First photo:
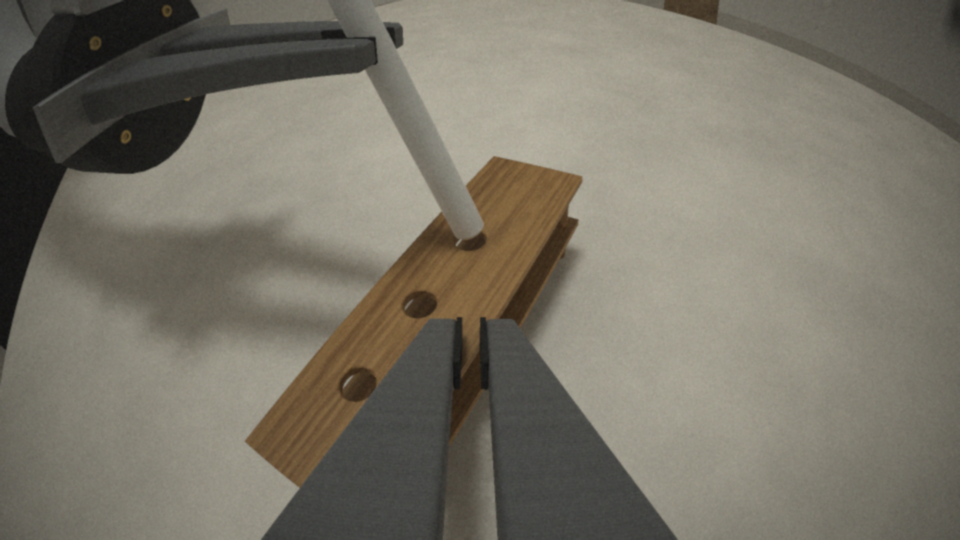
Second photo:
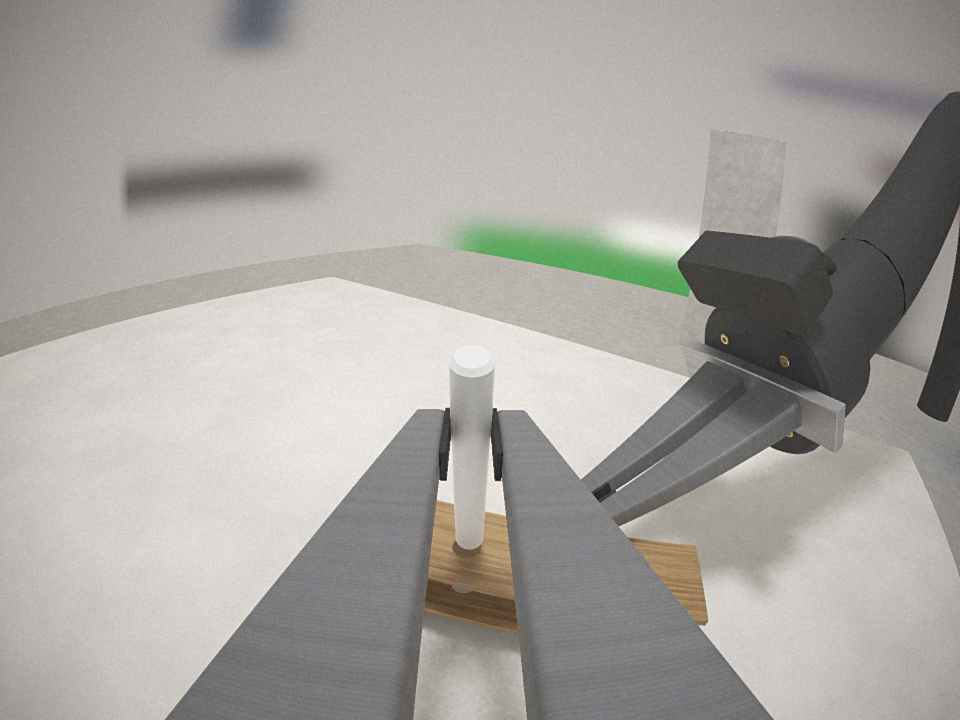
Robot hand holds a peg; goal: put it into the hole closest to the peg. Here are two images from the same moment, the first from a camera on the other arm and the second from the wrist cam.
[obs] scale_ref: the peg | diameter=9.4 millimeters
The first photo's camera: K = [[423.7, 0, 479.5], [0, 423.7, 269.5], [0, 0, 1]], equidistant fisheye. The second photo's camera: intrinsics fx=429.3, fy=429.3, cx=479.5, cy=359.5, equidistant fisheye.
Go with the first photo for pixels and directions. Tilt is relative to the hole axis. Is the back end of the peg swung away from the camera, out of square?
Yes

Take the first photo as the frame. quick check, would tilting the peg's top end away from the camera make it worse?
yes

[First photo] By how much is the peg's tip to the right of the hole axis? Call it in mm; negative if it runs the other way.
0.5

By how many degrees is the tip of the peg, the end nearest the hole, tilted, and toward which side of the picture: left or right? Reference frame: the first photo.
17.5° to the right

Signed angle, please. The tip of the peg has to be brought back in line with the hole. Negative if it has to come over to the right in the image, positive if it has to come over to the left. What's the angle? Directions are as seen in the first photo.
17.5°
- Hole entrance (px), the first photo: [470, 239]
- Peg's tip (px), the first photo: [470, 232]
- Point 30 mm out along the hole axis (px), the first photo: [459, 154]
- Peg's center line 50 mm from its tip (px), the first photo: [392, 81]
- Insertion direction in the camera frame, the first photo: [0.08, 0.69, 0.72]
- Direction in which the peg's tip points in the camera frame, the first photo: [0.39, 0.72, 0.57]
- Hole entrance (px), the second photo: [466, 547]
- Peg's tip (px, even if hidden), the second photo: [469, 538]
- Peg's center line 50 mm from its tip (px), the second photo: [470, 453]
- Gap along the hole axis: 3.6 mm
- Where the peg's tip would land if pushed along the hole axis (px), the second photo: [468, 545]
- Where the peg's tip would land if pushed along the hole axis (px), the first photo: [472, 241]
